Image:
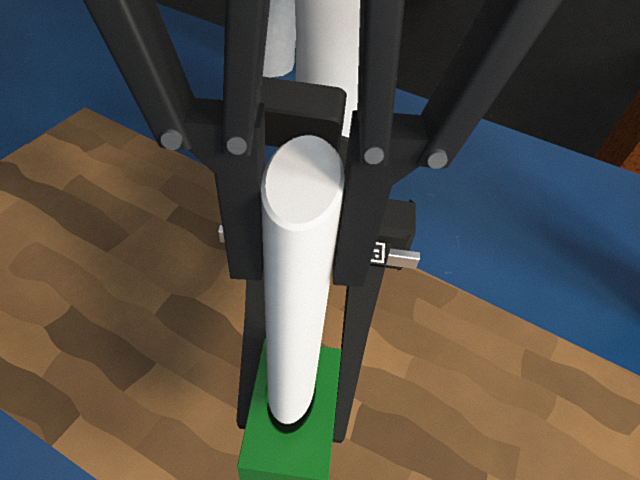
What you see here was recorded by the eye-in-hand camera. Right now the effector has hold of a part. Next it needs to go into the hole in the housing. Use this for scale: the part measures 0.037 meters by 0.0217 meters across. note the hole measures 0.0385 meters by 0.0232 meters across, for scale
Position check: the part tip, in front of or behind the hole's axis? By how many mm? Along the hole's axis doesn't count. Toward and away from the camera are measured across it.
1.4 mm in front

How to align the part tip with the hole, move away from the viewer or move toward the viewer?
Away

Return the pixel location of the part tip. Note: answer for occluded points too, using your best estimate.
(291, 385)

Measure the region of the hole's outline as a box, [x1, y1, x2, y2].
[266, 357, 313, 431]

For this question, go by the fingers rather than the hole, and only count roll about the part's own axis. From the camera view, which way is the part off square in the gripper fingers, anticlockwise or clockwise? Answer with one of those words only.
clockwise

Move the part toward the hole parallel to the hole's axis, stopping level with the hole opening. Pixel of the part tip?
(290, 395)

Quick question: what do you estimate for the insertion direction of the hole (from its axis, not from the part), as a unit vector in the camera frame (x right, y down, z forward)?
[-0.07, 0.63, 0.77]

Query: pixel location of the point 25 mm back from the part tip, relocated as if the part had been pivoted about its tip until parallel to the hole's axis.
(292, 362)

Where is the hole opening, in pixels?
(290, 392)

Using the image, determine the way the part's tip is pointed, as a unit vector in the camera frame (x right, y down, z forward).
[-0.07, 0.64, 0.76]
